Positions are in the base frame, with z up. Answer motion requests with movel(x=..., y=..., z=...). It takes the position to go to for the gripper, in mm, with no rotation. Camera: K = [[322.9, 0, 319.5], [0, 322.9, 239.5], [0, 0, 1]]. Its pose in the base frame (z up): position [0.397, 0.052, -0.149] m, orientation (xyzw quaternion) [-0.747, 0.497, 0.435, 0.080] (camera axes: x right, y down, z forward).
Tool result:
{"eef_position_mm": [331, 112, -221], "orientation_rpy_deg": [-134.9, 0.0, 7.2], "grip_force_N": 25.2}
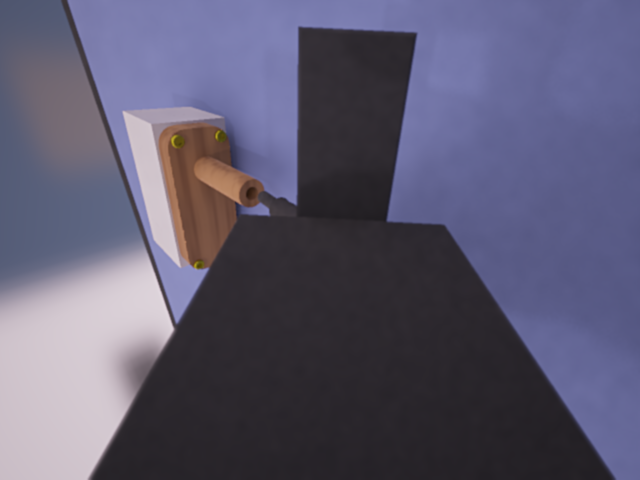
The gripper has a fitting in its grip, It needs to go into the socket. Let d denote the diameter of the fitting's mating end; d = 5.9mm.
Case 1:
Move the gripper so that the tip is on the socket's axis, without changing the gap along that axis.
movel(x=330, y=112, z=-220)
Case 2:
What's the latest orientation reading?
[-134.9, 0.0, 7.2]
